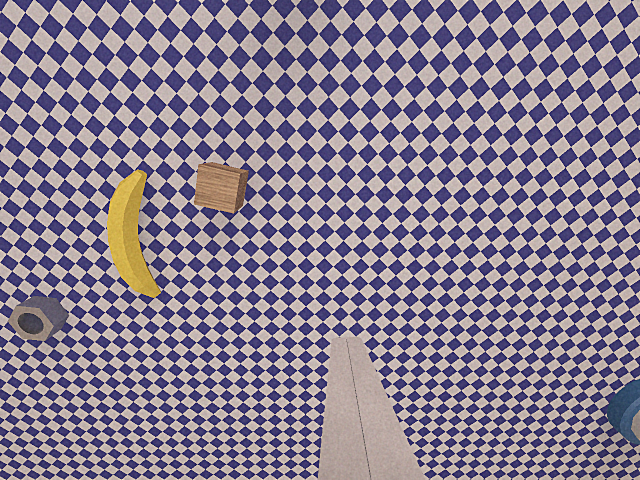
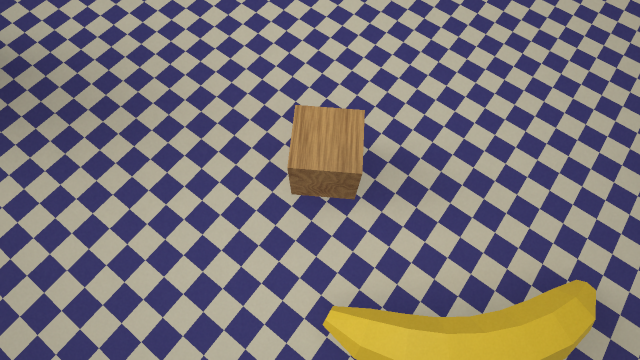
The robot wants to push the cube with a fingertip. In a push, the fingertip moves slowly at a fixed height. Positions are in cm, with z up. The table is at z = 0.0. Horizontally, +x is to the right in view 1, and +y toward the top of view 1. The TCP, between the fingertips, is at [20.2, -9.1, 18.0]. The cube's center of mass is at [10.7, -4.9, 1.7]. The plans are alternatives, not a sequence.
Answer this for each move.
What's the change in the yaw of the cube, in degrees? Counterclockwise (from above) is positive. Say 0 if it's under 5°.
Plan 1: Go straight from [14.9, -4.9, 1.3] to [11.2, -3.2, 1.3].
47
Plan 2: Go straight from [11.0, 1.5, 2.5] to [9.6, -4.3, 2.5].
28
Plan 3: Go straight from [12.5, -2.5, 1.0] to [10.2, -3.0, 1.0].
14
